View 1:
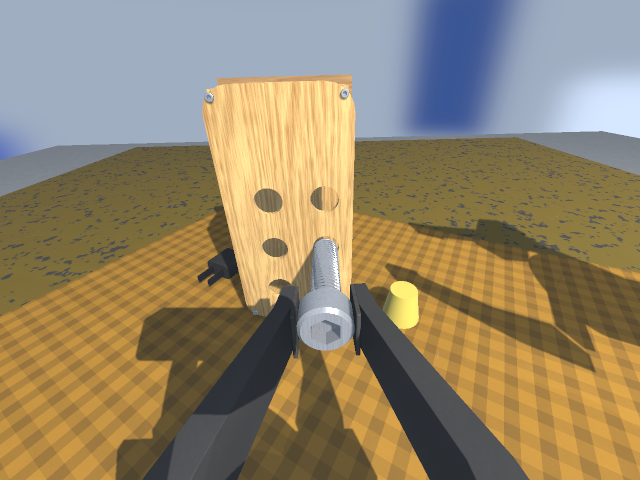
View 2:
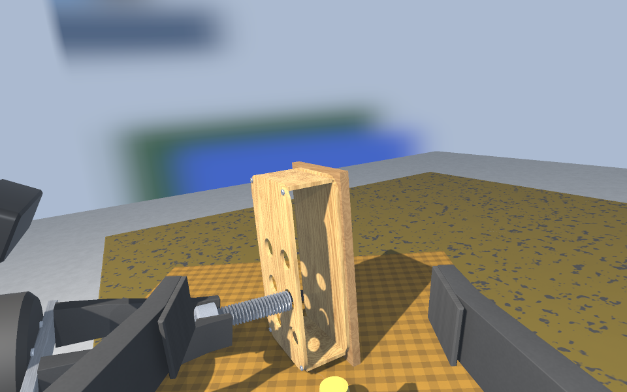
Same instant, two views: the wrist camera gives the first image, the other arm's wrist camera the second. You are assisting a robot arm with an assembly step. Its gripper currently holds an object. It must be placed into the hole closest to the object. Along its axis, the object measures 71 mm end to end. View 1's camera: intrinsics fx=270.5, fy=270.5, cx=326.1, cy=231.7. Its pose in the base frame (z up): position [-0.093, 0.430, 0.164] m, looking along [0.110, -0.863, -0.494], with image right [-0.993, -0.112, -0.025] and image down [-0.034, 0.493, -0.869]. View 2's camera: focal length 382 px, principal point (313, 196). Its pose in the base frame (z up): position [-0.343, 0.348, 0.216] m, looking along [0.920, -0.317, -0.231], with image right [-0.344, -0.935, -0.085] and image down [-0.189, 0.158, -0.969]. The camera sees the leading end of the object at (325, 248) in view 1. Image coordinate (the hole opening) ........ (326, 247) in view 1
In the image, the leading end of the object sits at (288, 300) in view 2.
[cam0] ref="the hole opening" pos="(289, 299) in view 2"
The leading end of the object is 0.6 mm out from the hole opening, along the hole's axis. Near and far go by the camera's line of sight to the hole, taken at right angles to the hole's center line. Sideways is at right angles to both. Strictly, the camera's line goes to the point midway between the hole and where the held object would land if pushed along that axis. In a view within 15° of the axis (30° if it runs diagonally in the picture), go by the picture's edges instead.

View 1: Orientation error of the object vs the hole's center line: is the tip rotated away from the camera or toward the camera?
away

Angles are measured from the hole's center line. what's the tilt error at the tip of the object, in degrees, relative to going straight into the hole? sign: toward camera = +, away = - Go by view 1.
-3°

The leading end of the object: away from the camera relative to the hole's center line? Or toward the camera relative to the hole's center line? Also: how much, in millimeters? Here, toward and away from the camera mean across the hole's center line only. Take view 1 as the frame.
away, 0.7 mm

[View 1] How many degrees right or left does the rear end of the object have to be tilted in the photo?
2° right.

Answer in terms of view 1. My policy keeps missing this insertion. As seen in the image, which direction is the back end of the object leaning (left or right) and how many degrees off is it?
Left, 2 degrees
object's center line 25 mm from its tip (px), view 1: (325, 270)
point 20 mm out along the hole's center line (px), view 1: (327, 265)
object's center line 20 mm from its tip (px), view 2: (264, 306)
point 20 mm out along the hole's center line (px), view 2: (265, 307)
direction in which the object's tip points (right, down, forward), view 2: [0.89, -0.12, 0.44]
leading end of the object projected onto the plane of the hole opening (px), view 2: (289, 300)
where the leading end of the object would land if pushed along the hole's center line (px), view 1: (325, 248)
